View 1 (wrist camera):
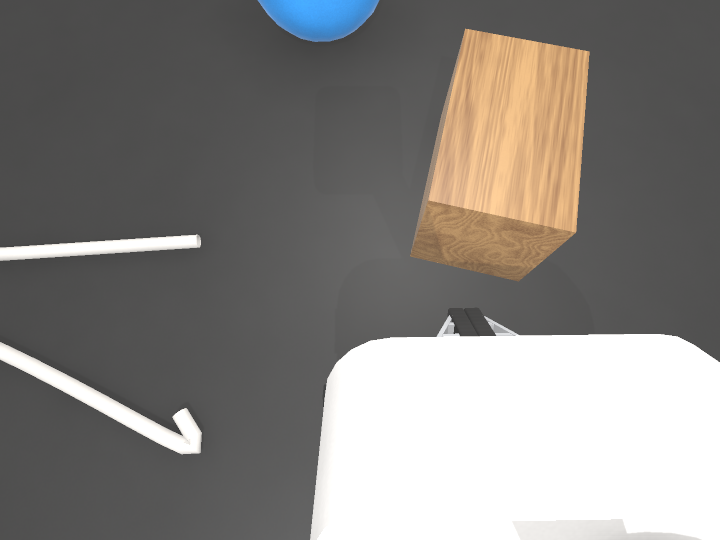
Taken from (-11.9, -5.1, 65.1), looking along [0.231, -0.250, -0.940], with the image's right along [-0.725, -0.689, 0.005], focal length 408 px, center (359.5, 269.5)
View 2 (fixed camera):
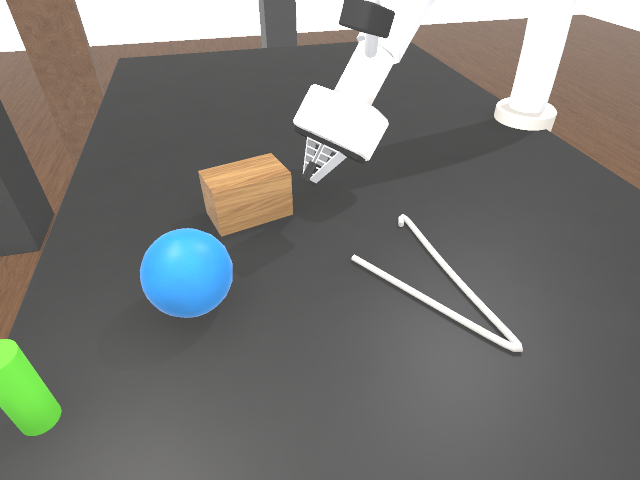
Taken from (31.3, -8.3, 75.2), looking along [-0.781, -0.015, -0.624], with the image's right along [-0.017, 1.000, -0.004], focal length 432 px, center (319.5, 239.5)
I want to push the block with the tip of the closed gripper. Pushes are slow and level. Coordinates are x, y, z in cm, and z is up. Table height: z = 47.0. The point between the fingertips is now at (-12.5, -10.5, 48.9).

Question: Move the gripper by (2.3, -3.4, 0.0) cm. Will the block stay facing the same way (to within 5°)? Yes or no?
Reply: Yes

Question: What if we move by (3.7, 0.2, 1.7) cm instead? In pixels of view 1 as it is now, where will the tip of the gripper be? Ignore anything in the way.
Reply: (392, 254)

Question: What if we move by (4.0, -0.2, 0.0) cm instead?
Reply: (391, 257)
